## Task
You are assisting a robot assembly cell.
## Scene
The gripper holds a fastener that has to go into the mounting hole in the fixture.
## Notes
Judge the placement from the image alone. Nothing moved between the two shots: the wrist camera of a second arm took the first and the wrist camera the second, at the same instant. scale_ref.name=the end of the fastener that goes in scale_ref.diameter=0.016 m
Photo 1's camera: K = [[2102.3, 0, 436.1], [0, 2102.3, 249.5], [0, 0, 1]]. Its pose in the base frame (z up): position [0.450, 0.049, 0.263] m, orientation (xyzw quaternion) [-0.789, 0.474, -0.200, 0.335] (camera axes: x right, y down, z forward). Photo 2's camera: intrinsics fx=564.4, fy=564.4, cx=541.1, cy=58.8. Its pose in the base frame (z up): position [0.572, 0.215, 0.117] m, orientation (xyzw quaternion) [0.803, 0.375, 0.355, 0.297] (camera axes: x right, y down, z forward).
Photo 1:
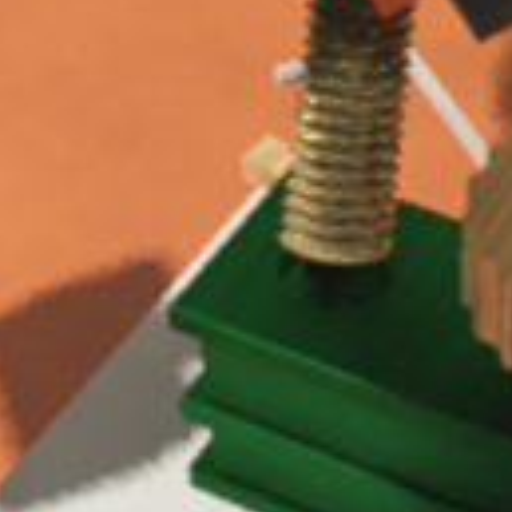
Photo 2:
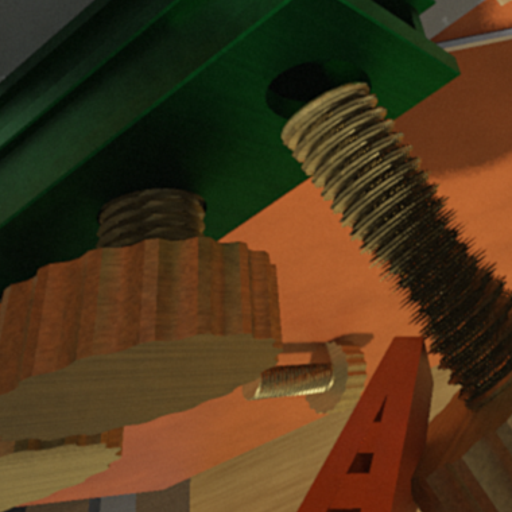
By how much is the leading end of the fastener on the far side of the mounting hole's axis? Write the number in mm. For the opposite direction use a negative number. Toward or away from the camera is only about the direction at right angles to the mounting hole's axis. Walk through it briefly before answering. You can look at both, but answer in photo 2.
Photo 2: leading end at (325, 110), mounting hole at (320, 92)
Photo 1: leading end at (336, 247), mounting hole at (337, 267)
Let g be the gap along the axis, d the offset away from photo 2's camera, and s the offset to the right in photo 2
s ≈ 0.3 mm
In photo 2 it looks 2.9 mm out along the axis: 0.79 g + 0.62 d = 2.9
In photo 1 it looks 0.0 mm across the axis (right is positive): 0.96 d - 0.29 s = 0.0
Solving: g = 3.6 mm, d = 0.1 mm
=> 0.1
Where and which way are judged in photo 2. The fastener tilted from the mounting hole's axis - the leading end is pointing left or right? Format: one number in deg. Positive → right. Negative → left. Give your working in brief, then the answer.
Leading end at (325, 110)
30 mm back along its center line: (432, 262)
If it were straight, that would be at (353, 288)
The difference has a component of 86.0 px right
At about 7.3 px/mm, that's 86.0 / 7.3 = 11.8 mm
Its tail end leans asin(11.8 / 30) = 23° that way, so its leading end points left
=> -23
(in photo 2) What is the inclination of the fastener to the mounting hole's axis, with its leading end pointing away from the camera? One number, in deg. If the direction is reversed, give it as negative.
-17
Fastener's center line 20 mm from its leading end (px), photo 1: (350, 109)
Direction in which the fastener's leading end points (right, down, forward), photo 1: [-0.11, 0.95, 0.28]
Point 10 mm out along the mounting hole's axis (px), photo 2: (328, 142)
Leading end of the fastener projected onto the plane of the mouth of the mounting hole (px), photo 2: (322, 92)
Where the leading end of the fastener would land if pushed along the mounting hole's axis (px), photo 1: (337, 265)
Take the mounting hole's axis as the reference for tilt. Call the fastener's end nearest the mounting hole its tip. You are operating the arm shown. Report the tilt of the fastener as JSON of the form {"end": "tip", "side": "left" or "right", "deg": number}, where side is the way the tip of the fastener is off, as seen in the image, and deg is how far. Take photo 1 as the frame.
{"end": "tip", "side": "left", "deg": 8}
